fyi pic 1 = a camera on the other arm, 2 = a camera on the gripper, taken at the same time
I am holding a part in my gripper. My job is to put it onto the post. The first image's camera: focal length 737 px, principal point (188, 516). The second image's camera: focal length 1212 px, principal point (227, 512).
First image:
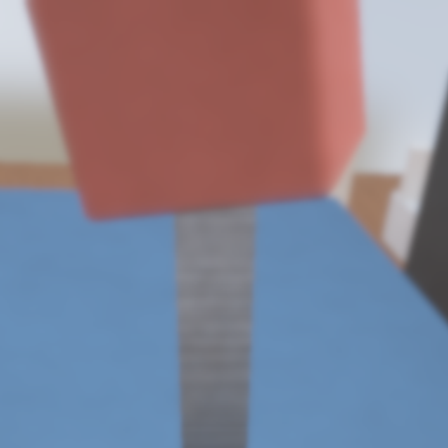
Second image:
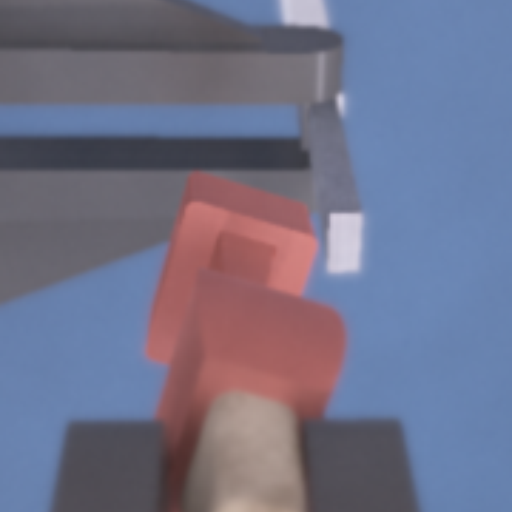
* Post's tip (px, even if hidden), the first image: (215, 157)
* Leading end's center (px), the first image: (229, 178)
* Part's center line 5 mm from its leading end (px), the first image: (211, 69)
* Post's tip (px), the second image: (344, 243)
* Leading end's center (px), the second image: (227, 260)
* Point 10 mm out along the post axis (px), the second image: (355, 300)
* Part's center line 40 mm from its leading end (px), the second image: (238, 469)
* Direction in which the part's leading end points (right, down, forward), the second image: [-0.01, -0.46, 0.89]
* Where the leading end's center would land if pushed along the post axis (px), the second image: (227, 252)
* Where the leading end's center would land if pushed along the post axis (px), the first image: (228, 206)
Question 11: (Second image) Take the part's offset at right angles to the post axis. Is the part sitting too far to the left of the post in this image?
Yes
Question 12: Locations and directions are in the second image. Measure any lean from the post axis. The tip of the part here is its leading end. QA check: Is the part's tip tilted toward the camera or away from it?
The tip is tilted 10° away from the camera.
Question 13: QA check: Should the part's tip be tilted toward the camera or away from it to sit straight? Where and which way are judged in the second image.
The tip should be tilted 10° toward the camera.
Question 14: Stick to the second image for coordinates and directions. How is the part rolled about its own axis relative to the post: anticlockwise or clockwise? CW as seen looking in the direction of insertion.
Clockwise
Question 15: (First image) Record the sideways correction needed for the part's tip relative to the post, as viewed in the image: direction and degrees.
Left, 11°
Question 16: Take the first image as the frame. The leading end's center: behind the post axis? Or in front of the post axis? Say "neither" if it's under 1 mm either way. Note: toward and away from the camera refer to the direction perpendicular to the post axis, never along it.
In front
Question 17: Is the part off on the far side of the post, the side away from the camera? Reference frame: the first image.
No
